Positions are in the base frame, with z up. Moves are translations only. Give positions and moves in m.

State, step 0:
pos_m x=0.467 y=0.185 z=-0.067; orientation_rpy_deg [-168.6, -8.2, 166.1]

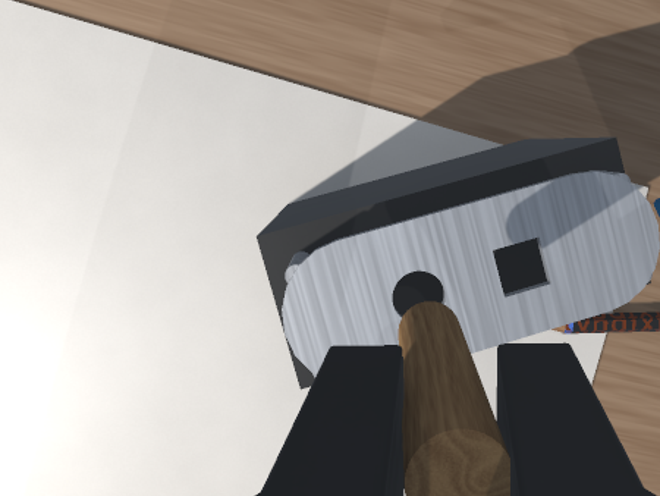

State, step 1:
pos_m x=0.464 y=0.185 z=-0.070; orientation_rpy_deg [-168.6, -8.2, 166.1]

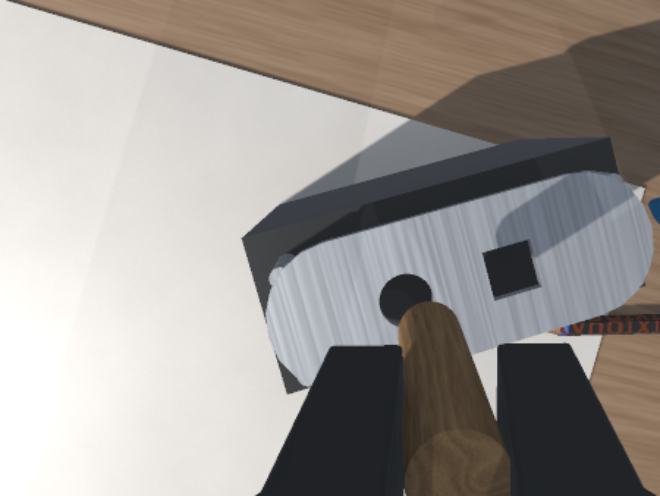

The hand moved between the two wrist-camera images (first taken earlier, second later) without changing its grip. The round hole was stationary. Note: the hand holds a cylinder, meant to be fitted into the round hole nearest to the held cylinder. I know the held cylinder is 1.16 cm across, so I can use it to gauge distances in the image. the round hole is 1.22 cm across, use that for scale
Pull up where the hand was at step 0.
x=0.467 y=0.185 z=-0.067

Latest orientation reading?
[-168.6, -8.2, 166.1]
